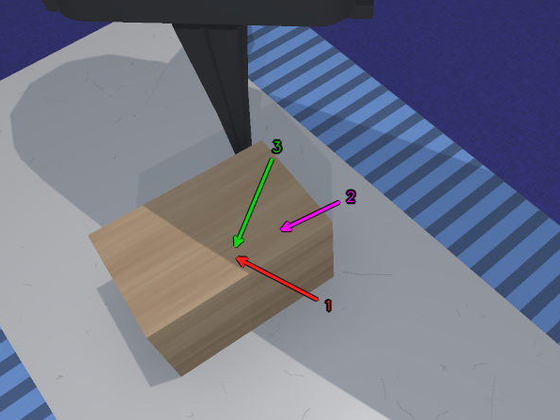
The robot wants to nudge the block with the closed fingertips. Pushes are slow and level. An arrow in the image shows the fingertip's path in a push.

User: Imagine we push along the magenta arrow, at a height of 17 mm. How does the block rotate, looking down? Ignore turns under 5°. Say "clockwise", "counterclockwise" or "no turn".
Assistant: no turn
